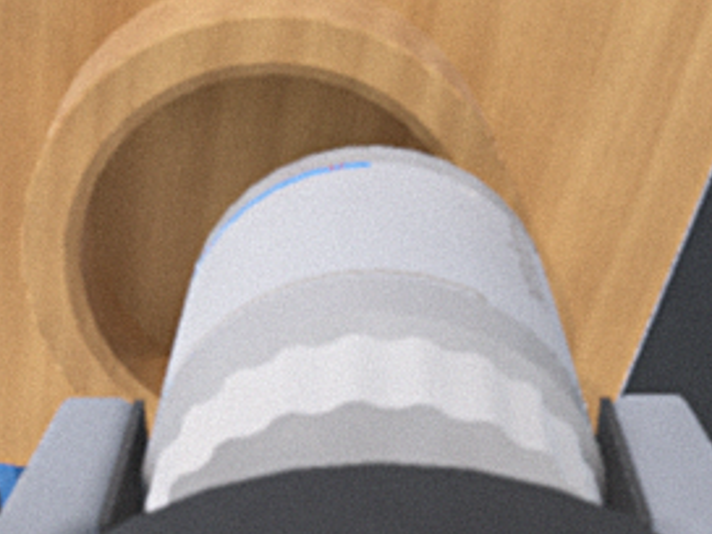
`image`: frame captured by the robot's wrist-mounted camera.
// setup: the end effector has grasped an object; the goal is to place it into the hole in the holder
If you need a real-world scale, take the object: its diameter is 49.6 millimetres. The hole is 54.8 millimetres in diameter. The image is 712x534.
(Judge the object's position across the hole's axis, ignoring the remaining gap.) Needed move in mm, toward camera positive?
4.9 mm
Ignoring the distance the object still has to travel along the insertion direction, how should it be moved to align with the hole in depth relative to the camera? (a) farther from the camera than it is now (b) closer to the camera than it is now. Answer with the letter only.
b
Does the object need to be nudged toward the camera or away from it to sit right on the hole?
Toward it
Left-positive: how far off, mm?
-12.5 mm
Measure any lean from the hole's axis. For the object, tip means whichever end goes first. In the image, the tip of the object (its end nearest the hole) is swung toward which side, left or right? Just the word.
right
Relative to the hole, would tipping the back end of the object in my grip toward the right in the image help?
Yes
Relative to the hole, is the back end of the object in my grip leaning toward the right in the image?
No
